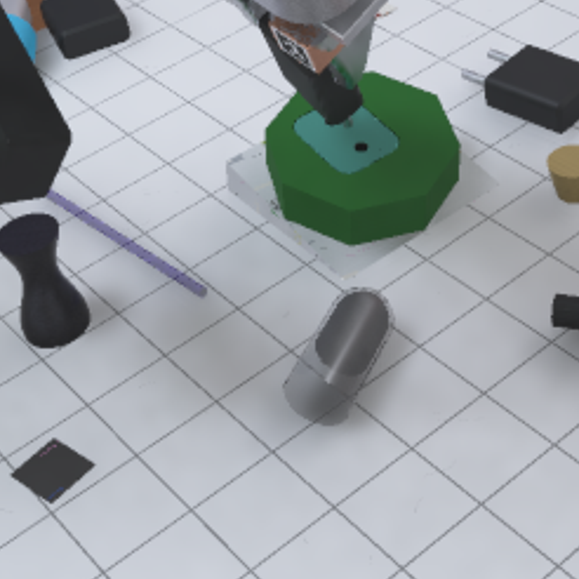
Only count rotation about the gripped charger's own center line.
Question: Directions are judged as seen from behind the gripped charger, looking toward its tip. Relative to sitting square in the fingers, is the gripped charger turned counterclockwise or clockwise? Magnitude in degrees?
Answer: clockwise, 9.5°

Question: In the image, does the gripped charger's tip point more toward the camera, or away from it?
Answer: away

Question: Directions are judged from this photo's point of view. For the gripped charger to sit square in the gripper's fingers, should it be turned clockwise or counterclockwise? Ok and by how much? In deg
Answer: counterclockwise, 9.5°
